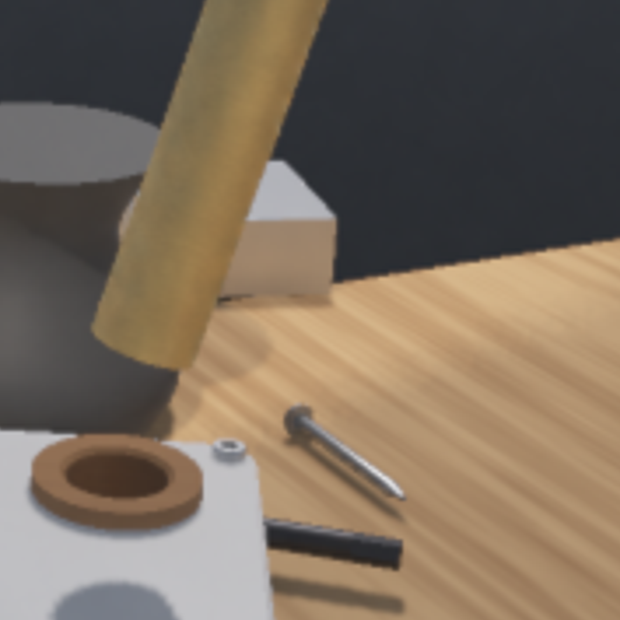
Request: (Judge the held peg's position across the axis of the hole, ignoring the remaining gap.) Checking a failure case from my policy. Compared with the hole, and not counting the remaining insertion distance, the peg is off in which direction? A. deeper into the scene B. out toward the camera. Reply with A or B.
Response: B
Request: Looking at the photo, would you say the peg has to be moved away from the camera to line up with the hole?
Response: Yes
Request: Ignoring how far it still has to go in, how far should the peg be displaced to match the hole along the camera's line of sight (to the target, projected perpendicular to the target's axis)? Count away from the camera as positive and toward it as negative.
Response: +13.7 mm
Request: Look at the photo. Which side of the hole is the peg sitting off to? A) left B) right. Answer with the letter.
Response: B
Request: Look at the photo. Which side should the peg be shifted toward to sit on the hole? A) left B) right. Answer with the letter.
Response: A
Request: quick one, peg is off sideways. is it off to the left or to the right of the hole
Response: to the right
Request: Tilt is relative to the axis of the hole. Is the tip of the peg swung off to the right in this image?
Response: No.
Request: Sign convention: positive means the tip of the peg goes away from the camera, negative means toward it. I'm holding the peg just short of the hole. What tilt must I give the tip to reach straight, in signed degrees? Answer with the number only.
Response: 6
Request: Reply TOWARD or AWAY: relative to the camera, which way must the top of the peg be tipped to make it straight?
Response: TOWARD
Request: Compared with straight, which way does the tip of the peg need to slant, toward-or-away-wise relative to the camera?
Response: Away from the camera
